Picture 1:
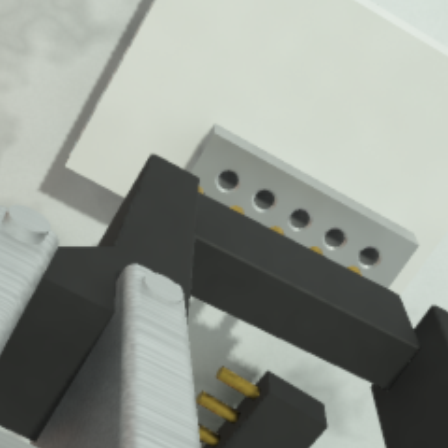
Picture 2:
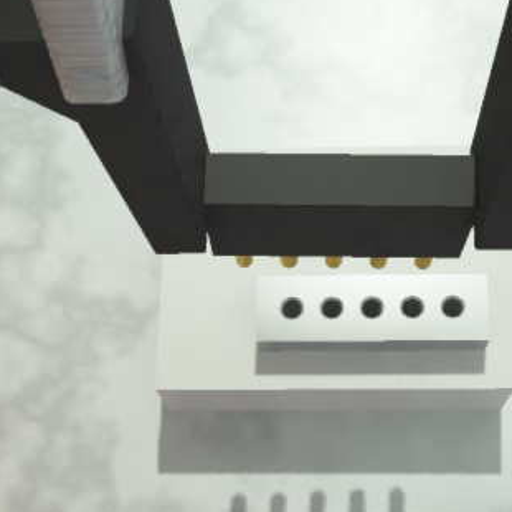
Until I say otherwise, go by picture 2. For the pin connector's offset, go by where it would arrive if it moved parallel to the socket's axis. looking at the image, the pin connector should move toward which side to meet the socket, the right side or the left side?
the right side
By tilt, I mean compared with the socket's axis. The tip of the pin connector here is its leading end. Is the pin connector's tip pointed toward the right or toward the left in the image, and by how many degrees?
Toward the left, 3°
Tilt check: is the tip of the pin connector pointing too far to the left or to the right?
left
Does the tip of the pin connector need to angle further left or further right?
Further right
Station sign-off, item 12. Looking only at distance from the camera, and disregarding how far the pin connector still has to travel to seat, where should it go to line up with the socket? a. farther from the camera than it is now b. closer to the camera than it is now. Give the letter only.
b
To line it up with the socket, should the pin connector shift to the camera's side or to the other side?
the camera's side
